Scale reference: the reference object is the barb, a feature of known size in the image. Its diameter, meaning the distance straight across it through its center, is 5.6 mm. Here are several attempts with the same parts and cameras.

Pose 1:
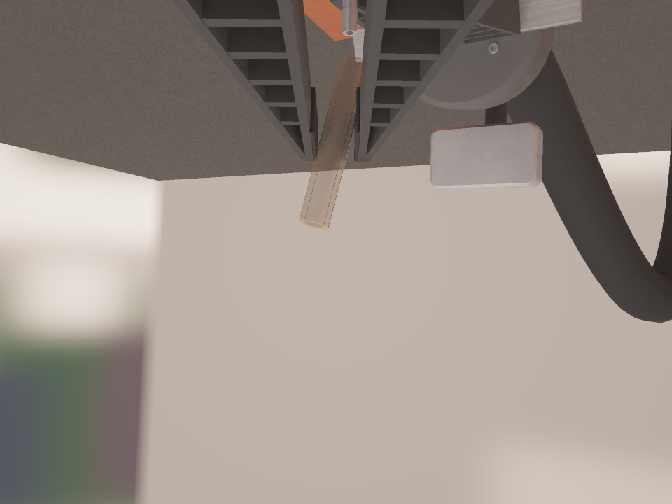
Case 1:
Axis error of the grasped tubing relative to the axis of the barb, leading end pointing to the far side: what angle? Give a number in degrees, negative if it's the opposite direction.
8.8
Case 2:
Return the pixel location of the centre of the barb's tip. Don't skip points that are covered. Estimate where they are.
[349, 33]
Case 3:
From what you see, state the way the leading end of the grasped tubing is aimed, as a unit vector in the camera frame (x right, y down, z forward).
[0.24, -0.96, 0.16]

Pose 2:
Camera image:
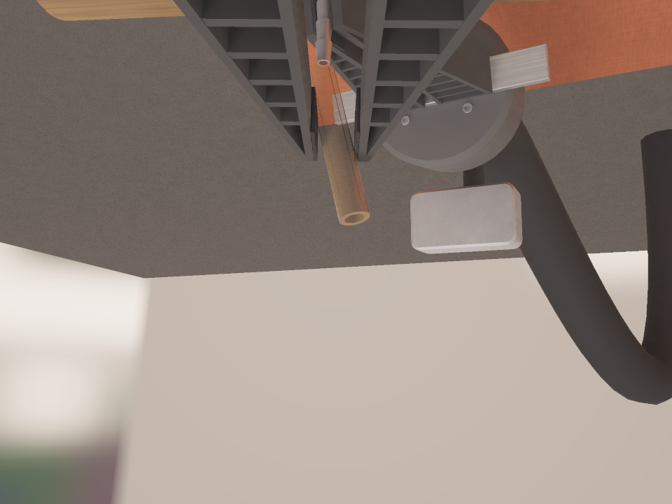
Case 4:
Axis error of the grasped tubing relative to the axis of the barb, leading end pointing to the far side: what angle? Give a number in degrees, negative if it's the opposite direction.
9.4
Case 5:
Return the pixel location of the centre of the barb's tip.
[323, 63]
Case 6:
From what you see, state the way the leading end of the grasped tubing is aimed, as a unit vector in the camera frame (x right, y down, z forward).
[-0.20, -0.92, 0.34]

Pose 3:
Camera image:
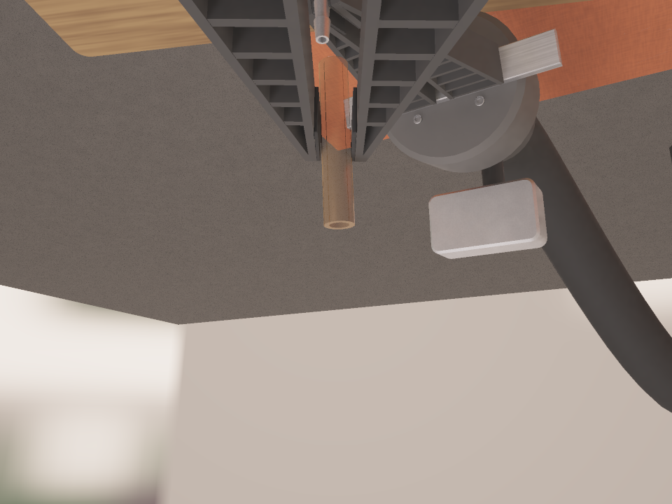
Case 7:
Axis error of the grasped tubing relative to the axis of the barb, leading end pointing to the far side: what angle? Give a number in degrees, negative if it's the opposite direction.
-2.7
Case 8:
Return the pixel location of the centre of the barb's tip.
[322, 39]
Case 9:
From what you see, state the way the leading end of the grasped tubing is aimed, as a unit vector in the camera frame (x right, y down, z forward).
[-0.04, -0.97, 0.22]

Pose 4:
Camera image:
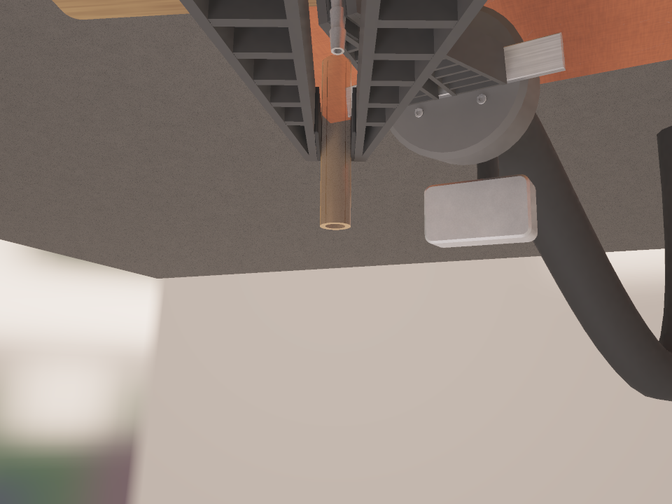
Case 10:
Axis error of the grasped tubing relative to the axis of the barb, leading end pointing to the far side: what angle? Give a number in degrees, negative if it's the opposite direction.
-0.3
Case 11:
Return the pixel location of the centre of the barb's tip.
[337, 51]
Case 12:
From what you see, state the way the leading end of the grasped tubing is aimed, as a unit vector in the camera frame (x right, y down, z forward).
[0.01, -0.98, 0.19]

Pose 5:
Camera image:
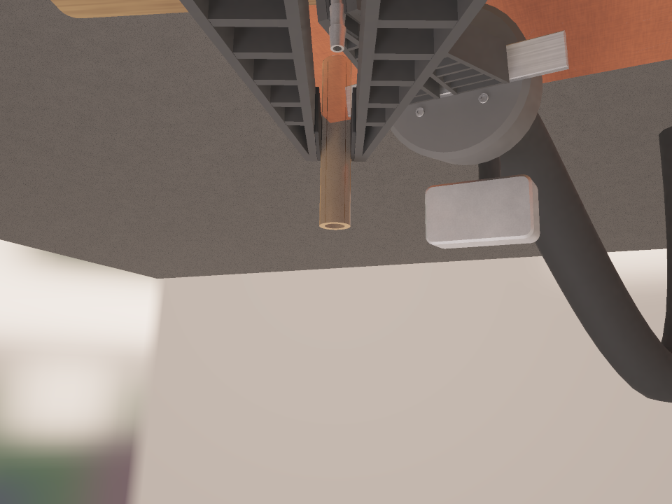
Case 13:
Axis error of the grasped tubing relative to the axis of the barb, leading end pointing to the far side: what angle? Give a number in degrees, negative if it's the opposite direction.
0.0
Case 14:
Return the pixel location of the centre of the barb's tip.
[337, 48]
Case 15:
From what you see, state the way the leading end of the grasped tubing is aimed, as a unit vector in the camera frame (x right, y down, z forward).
[0.01, -0.98, 0.20]

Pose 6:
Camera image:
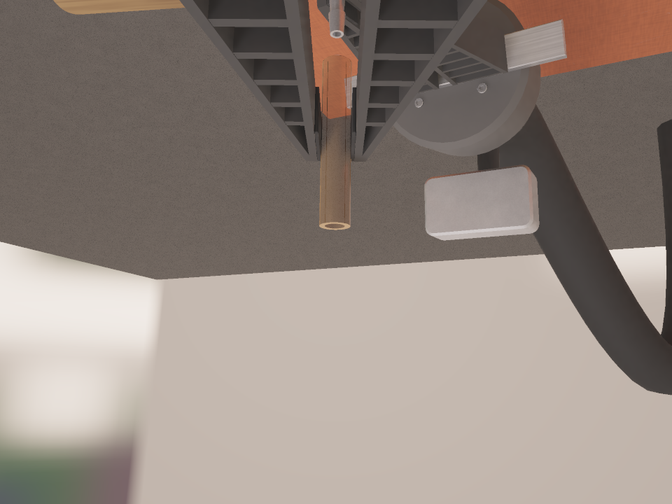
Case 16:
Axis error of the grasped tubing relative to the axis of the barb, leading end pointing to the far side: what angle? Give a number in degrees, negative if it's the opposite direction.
0.0
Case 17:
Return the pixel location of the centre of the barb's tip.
[336, 34]
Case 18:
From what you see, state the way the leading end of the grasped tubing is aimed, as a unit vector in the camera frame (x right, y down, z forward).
[0.01, -0.98, 0.20]
